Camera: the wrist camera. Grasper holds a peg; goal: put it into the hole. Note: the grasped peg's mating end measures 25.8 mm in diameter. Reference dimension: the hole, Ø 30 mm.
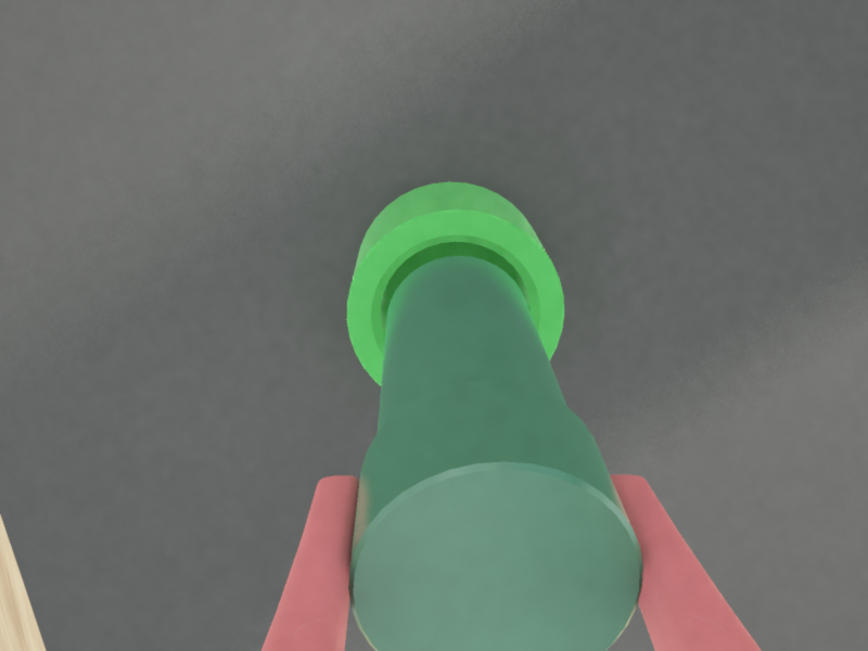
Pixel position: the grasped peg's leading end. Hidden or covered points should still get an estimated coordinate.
(457, 319)
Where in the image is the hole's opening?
(455, 317)
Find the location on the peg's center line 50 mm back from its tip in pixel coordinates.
(479, 475)
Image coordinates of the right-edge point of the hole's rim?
(530, 306)
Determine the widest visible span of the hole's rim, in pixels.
151 px
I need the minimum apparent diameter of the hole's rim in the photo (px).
140 px
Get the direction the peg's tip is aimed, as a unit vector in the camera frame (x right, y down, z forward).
[-0.03, -0.39, 0.92]
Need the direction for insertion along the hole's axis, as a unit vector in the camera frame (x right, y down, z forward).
[-0.02, -0.37, 0.93]
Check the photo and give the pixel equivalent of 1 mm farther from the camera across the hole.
4.7
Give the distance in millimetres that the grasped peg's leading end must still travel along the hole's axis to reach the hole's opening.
10 mm
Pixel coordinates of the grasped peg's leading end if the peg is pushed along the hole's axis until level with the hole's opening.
(454, 301)
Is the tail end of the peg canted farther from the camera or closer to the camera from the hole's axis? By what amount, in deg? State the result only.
farther, 1°
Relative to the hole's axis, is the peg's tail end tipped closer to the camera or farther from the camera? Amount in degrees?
farther, 1°
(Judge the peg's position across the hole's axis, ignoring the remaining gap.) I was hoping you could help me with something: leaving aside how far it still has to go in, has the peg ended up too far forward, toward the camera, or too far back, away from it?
forward
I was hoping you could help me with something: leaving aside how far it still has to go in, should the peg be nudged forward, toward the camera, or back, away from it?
back
